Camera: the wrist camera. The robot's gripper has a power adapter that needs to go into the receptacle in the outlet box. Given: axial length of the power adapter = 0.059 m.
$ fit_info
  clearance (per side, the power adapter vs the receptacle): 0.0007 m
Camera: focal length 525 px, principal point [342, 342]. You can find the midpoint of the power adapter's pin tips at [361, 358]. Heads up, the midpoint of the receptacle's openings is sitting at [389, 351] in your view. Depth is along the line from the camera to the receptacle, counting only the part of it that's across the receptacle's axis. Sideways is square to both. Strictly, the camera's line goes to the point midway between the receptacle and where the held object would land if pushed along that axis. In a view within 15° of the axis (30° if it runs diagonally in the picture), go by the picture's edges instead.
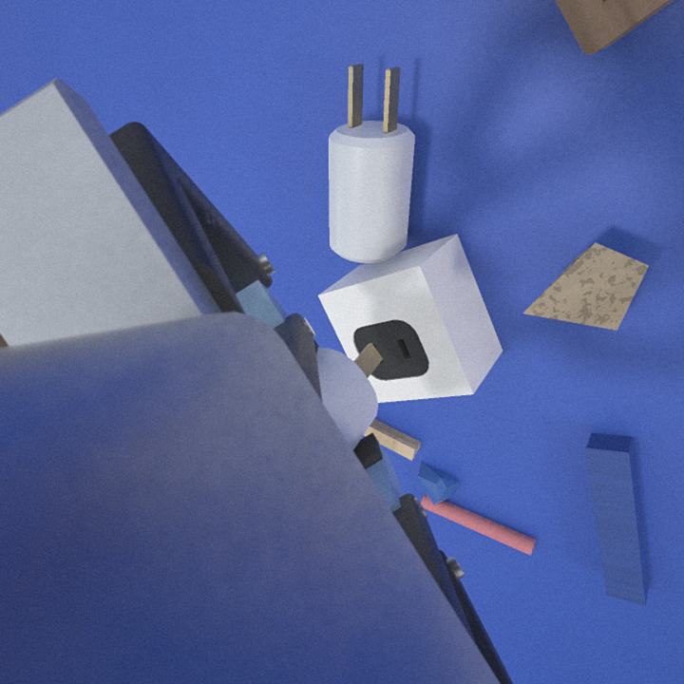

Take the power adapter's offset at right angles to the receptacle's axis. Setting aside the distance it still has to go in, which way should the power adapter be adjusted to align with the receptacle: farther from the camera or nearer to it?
Farther
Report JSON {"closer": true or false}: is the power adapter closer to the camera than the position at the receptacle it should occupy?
{"closer": true}
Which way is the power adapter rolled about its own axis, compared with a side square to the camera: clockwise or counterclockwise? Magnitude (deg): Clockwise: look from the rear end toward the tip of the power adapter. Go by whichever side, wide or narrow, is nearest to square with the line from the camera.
19° clockwise
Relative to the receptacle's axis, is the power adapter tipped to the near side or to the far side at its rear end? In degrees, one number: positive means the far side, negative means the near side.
-7
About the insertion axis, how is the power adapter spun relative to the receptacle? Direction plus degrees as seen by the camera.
CCW 12°
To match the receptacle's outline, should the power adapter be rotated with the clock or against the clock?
with
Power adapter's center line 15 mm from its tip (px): [341, 382]
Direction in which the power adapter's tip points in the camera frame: [0.43, -0.45, 0.78]
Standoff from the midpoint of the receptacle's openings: 19.3 mm
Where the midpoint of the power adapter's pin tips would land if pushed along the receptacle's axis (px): [389, 330]
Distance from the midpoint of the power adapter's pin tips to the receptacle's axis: 8.8 mm
